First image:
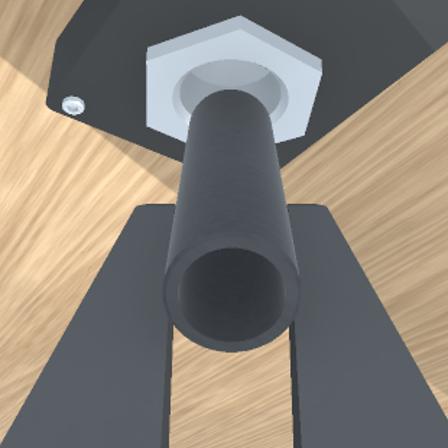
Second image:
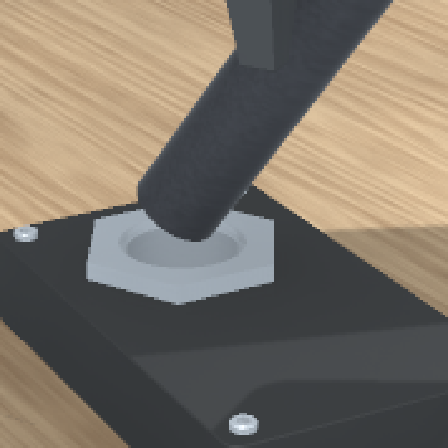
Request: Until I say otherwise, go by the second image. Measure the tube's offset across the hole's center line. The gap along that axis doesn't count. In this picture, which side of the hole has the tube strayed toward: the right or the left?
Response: It has strayed toward the left.
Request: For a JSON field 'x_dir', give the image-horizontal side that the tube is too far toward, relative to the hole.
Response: left
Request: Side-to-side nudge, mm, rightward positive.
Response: 1.2 mm
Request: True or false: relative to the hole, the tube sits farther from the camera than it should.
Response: True
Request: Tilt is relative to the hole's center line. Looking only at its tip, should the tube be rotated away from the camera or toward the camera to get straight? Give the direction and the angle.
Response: Toward the camera, 17°
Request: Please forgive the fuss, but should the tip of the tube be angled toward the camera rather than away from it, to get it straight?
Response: Yes
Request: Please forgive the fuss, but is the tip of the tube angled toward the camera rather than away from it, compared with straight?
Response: No
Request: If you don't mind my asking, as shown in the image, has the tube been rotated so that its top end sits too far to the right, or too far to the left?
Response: Its top end sits 30° too far to the right.
